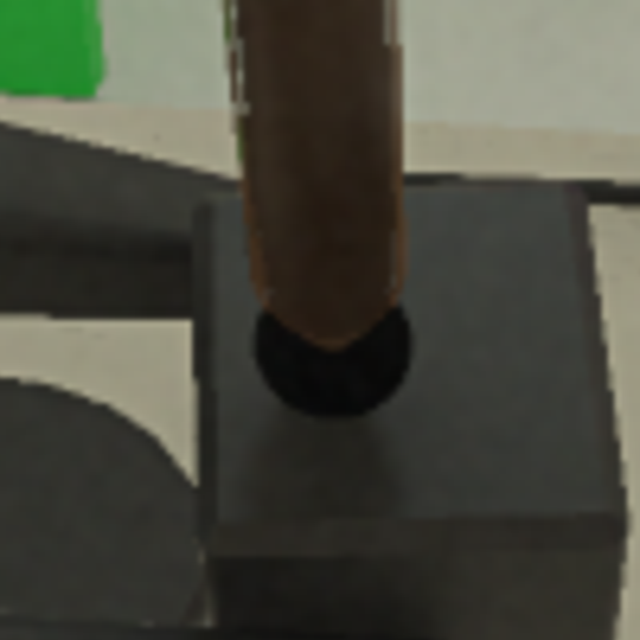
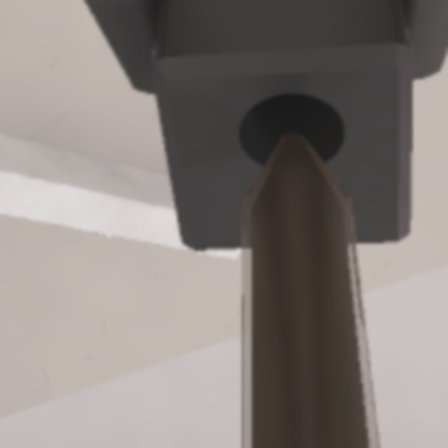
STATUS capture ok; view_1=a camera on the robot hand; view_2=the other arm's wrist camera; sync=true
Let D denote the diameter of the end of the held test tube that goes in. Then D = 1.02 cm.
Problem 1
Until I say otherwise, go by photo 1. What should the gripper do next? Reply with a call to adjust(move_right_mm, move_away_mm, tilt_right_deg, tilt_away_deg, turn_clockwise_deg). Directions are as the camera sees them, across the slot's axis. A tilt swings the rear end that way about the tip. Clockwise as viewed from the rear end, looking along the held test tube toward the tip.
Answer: adjust(0.0, -0.1, 0, 0, 0)
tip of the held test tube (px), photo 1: (331, 331)
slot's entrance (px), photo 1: (332, 342)
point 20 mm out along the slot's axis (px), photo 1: (323, 189)
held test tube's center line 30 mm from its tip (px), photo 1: (316, 89)
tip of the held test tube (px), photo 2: (293, 142)
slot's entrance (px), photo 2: (291, 134)
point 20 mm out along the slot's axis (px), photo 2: (300, 293)
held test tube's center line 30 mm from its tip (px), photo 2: (308, 414)
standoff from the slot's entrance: 1.3 mm
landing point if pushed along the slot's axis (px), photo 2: (292, 133)
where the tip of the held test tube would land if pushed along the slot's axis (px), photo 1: (332, 340)

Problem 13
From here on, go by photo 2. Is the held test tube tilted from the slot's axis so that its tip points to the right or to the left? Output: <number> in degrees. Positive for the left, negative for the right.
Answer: 0

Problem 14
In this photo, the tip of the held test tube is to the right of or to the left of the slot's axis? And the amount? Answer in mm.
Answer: right, 0.1 mm
